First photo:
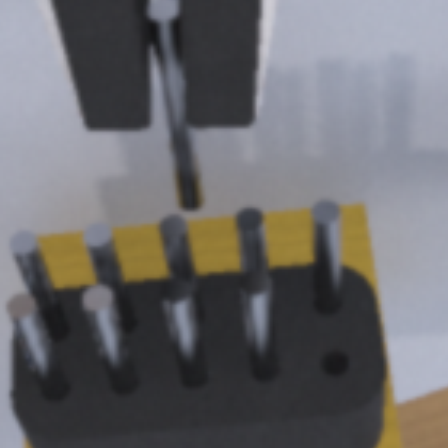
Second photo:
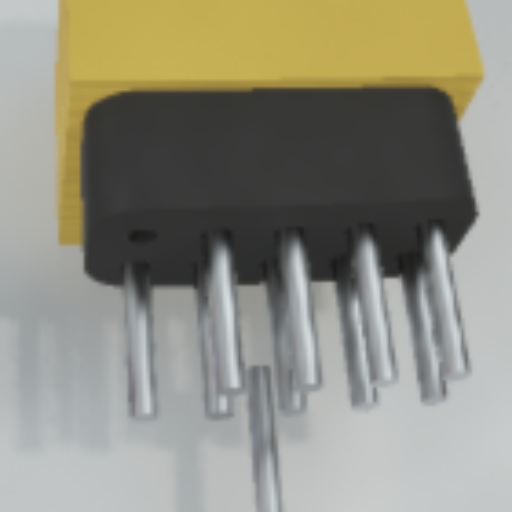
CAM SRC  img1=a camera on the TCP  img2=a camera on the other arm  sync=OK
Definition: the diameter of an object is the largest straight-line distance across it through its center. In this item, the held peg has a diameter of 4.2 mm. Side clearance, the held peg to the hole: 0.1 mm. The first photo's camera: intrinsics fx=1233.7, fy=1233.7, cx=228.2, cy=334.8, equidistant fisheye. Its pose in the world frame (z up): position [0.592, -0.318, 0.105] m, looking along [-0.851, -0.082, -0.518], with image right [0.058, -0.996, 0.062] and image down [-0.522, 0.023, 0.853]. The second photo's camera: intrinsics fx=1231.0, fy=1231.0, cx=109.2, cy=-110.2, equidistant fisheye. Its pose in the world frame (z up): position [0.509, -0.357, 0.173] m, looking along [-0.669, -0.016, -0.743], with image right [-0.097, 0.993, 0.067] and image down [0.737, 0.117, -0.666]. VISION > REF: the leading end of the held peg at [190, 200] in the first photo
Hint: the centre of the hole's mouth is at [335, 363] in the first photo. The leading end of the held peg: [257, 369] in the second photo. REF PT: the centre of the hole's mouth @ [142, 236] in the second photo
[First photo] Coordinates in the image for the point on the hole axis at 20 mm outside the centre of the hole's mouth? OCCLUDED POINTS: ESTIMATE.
[334, 291]

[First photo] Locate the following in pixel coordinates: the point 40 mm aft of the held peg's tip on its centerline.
[165, 20]

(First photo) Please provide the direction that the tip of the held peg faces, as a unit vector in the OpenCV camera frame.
[0.06, 0.49, 0.87]

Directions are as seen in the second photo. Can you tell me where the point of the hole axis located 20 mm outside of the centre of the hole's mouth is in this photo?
[150, 366]

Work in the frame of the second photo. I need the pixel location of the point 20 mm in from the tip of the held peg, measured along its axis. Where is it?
[267, 489]

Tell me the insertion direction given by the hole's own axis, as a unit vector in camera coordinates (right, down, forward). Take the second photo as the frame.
[-0.04, -0.75, 0.66]

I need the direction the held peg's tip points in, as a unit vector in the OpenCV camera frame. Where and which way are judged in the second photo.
[-0.02, -0.73, 0.69]

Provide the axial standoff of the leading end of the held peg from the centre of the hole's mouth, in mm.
12.8 mm

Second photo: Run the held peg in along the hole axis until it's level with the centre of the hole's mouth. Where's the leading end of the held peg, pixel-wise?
[250, 296]

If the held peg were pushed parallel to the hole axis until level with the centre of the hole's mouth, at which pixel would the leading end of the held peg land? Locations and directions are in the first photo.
[199, 248]

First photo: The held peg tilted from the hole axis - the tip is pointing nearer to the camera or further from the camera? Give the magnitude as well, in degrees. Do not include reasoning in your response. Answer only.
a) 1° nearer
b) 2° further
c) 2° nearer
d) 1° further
b

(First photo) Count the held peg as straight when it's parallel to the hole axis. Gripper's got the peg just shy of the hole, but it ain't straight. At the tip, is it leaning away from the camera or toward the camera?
Away

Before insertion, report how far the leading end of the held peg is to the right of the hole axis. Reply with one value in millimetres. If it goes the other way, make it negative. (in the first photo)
-19.5

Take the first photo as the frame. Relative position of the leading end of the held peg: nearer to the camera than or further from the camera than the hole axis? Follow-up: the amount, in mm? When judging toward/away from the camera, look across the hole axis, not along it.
Further, 24.1 mm

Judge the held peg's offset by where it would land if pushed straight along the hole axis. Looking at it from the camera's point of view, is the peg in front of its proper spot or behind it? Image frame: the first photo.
behind

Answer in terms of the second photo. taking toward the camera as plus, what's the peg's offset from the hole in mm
-26.8 mm
